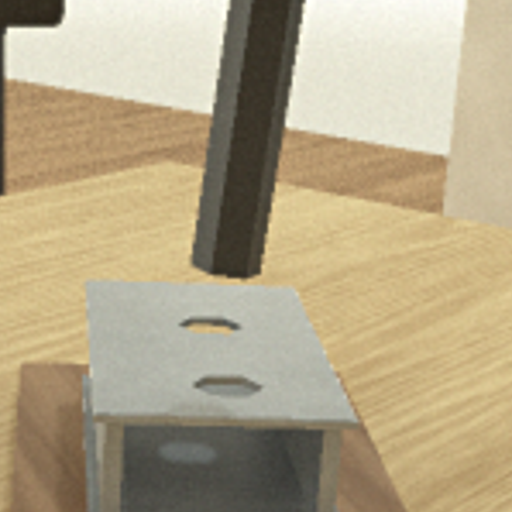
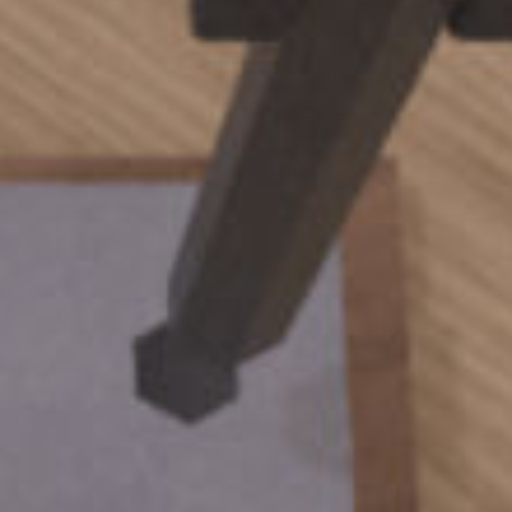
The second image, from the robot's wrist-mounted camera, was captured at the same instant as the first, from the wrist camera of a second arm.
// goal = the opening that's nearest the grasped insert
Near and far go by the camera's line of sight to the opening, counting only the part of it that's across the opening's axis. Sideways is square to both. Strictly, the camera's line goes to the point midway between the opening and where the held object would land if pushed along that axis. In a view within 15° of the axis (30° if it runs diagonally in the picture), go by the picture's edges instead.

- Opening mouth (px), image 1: [227, 386]
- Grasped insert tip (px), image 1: [225, 269]
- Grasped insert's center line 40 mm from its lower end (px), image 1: [264, 17]
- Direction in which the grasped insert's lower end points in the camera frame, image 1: [-0.15, 0.91, 0.38]
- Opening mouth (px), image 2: [187, 367]
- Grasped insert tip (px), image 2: [225, 312]
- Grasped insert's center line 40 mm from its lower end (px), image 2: [332, 58]
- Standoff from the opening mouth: 19.8 mm
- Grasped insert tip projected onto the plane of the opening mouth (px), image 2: [187, 382]
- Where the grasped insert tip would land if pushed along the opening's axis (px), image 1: [218, 385]
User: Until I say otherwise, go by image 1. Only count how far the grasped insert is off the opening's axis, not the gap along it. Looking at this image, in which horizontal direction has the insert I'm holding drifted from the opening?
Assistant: To the left.
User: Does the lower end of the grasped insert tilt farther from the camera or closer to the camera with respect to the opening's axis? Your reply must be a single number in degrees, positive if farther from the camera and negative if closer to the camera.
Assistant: 0
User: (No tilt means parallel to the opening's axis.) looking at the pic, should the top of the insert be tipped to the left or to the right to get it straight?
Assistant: left
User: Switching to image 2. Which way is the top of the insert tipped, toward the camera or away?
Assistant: away
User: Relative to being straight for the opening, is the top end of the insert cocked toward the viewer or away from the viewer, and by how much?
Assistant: Away from the viewer, 5°
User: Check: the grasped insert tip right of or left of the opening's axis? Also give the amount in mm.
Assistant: Right, 0.7 mm
